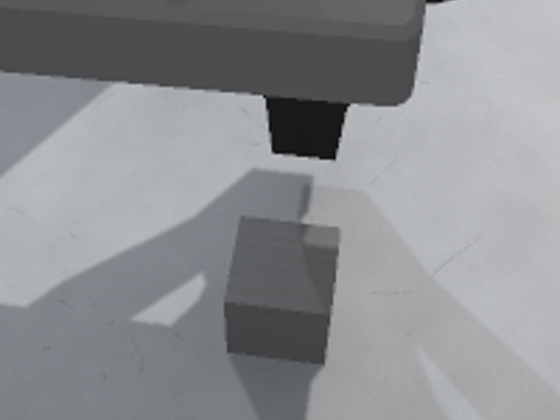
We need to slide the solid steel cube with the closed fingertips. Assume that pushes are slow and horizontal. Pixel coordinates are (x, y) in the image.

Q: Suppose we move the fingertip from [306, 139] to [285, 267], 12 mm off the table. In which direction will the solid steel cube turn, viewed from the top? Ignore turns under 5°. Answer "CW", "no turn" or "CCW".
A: no turn
